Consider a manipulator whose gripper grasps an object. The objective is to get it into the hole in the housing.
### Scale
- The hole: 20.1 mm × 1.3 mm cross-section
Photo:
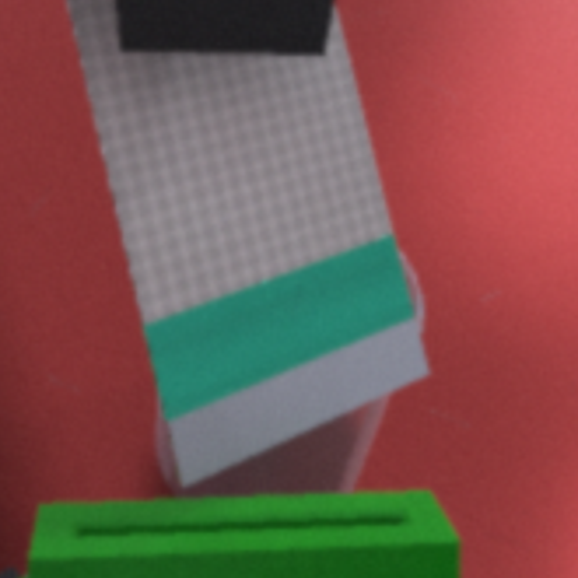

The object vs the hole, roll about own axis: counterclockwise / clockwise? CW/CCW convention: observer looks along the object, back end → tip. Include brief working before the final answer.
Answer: Across its tip, its midline runs from x=186, y=484 to x=423, y=374
Matched to the hole, that would run from x=174, y=467 to x=446, y=385
So it's rolled about 21° counterclockwise
So: counterclockwise
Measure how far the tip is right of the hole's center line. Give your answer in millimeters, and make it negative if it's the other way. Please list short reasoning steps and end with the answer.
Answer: Tip at x=312, y=425, hole at x=245, y=522
Gap along the axis ≈ 4.1 mm
Pushed straight in, it lands at x=311, y=488
Its miss has a component of 65.1 px right
Scale that way ≈ 15.8 px/mm
Offset = 65.1 / 15.8 = 4.1 mm
So: +4.1
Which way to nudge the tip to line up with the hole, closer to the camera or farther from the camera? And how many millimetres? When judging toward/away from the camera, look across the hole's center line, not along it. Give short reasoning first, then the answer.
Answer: Tip at x=312, y=425, hole at x=245, y=522
Gap along the axis ≈ 4.1 mm
Pushed straight in, it lands at x=311, y=488
Its miss has a component of 36.2 px farther from the camera
Scale that way ≈ 7.67 px/mm
Offset = 36.2 / 7.67 = 4.7 mm
So: closer, 4.7 mm
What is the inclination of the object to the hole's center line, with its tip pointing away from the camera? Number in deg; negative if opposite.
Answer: -3
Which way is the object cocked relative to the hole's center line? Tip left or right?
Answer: right
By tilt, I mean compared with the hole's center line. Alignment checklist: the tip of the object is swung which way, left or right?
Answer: right
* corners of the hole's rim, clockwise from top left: x=78, y=523, x=402, y=511, x=407, y=521, x=77, y=534
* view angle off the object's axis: 71°
